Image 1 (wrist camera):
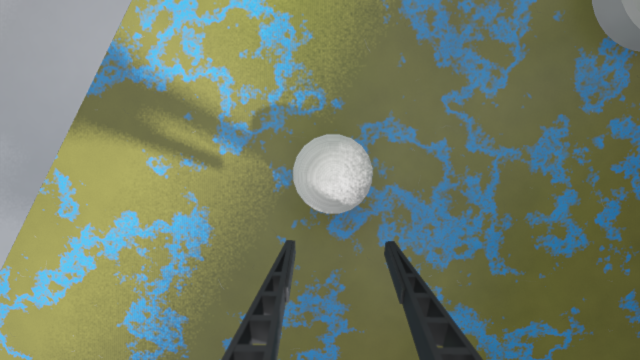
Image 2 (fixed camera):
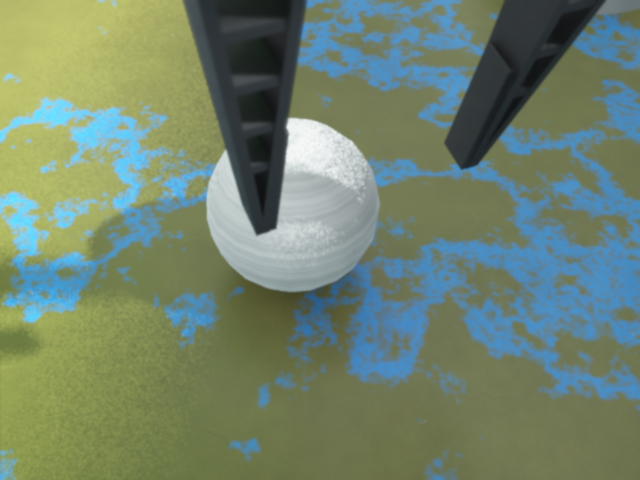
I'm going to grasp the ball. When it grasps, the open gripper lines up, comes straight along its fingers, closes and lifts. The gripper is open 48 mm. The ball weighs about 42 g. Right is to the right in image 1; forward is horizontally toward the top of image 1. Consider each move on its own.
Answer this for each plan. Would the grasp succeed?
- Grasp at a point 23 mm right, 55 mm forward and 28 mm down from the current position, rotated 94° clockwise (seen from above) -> No
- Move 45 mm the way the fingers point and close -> No
